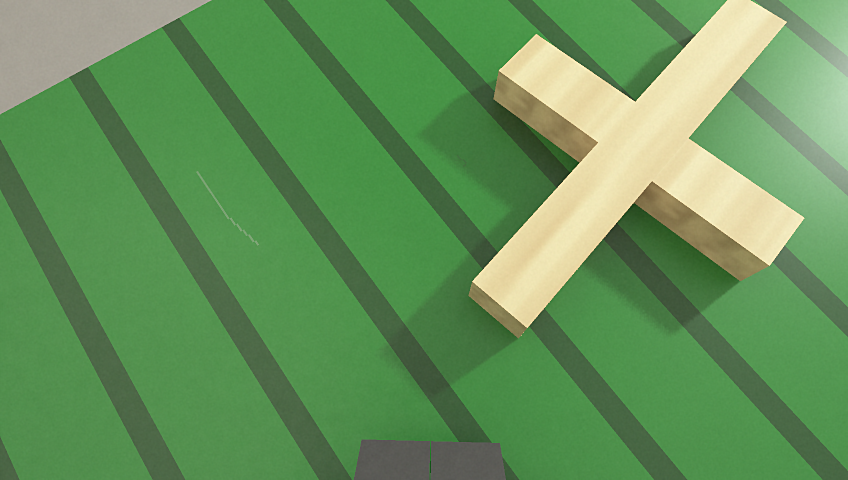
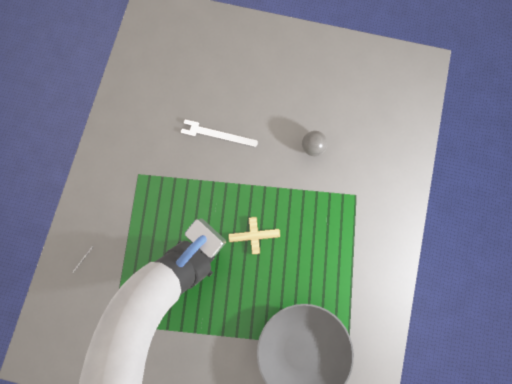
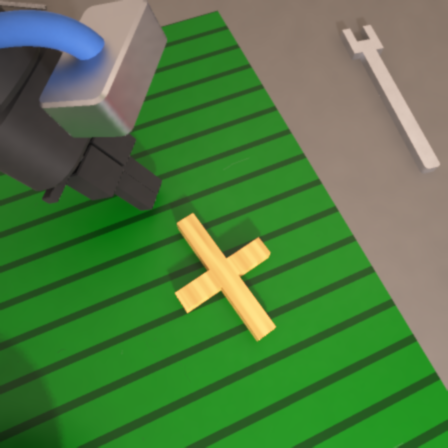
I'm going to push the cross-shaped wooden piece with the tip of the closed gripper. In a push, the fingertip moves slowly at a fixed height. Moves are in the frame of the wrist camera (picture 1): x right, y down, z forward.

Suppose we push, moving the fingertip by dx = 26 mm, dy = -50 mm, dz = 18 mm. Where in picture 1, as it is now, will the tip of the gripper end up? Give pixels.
(545, 205)

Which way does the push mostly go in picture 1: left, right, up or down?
up

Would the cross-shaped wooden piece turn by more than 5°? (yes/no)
yes
